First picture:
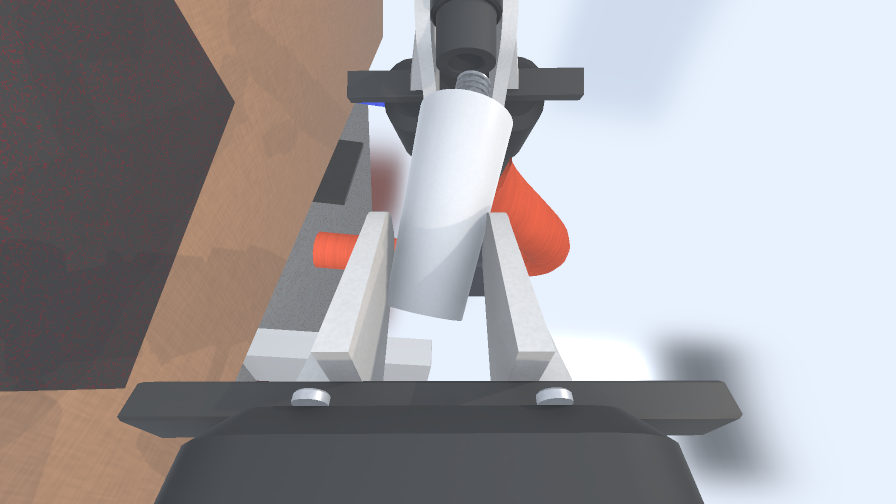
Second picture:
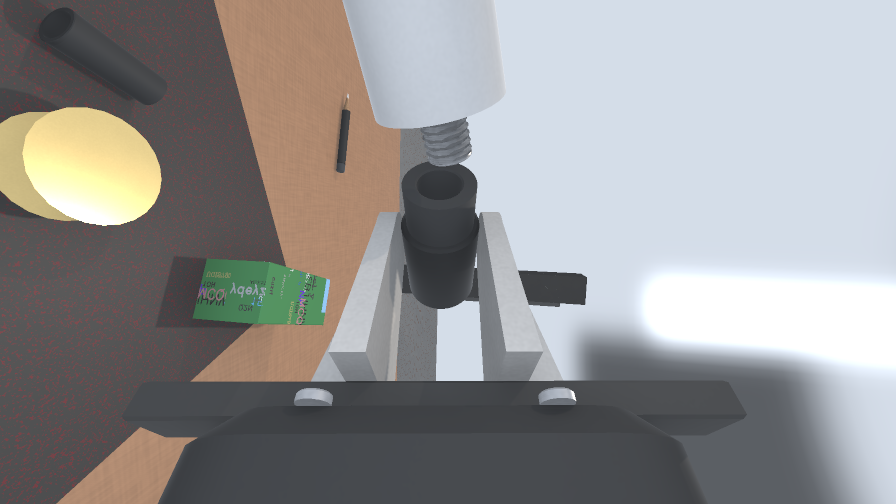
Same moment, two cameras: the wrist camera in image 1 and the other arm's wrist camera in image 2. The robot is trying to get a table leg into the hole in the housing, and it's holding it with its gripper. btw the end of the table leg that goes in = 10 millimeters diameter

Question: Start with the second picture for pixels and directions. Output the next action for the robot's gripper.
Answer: Swing the table leg's rear end 11° right and 11° closer to the camera, pivoting on its tip. Move the table leg 2.4 mm left and 2.0 mm closer to the camera. Then guide it straight in.
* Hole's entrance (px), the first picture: (465, 64)
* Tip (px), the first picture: (474, 81)
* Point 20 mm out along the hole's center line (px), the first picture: (465, 135)
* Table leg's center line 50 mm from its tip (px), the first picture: (436, 255)
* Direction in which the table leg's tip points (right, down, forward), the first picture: [0.21, -0.97, 0.12]
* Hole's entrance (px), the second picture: (439, 183)
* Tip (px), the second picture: (450, 156)
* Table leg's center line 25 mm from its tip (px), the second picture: (422, 17)
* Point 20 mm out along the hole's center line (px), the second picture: (438, 95)
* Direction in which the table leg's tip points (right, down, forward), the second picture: [0.19, 0.75, 0.63]
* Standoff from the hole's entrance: 5.7 mm
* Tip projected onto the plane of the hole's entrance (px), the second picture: (450, 177)
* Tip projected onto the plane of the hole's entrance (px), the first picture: (474, 60)
